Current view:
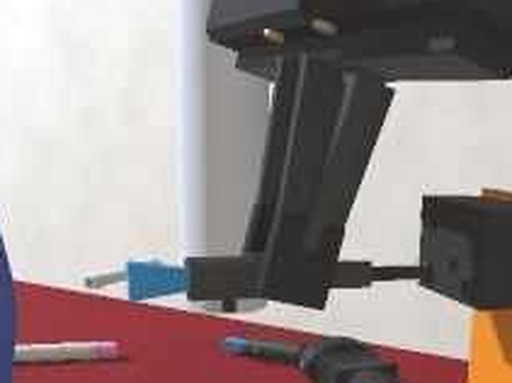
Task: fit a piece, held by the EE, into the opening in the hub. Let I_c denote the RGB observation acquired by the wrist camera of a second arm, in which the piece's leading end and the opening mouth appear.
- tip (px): (420, 272)
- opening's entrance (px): (453, 267)
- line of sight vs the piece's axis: 65 degrees
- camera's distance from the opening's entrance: 21.6 cm
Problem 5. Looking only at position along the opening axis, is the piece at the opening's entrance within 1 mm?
no
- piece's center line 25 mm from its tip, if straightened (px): (335, 276)
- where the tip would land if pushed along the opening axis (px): (453, 271)
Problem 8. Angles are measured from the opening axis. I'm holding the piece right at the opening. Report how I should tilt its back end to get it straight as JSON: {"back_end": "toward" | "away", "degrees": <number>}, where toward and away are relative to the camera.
{"back_end": "toward", "degrees": 3}
